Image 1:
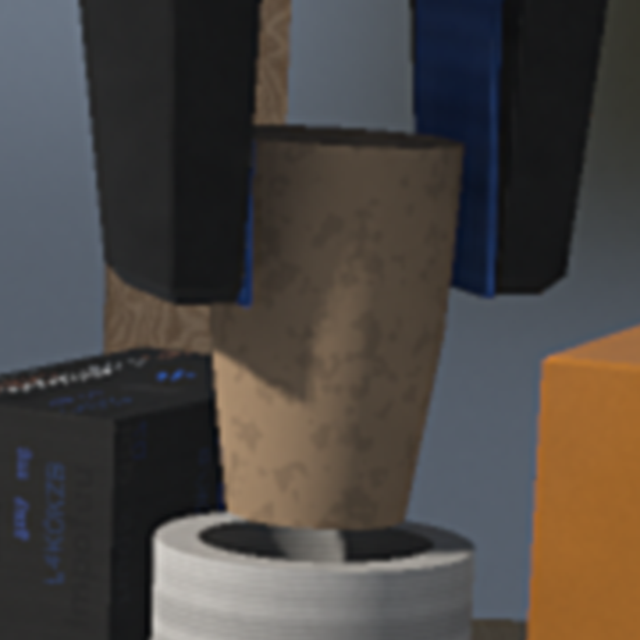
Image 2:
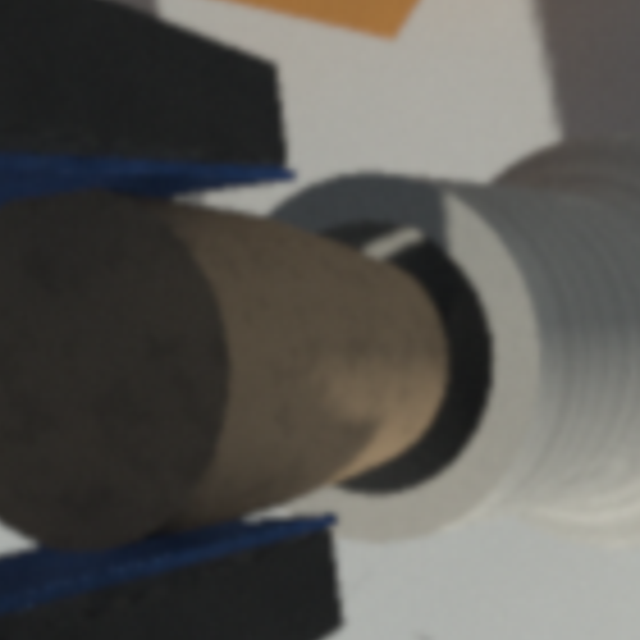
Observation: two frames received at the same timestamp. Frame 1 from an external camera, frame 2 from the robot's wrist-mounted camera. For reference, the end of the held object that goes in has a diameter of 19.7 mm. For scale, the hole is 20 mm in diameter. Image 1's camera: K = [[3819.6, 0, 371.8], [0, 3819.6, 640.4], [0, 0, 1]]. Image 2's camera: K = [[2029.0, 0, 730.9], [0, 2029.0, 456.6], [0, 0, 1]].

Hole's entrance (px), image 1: (315, 540)
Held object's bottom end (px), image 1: (316, 513)
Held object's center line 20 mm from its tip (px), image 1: (330, 276)
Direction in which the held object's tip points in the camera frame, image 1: [-0.06, 0.98, 0.20]
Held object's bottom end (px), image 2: (352, 359)
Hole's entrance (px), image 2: (369, 358)
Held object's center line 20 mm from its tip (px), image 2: (190, 365)
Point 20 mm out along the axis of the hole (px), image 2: (213, 369)
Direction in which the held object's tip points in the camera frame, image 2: [0.33, -0.06, 0.94]
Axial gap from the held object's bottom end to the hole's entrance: 2.3 mm
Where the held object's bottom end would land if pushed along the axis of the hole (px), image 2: (368, 358)
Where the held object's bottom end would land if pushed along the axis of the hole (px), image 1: (315, 539)
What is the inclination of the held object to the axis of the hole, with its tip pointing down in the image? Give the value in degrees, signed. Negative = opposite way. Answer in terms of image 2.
1.0
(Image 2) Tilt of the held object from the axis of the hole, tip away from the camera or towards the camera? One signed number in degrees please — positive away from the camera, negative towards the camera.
-0.1
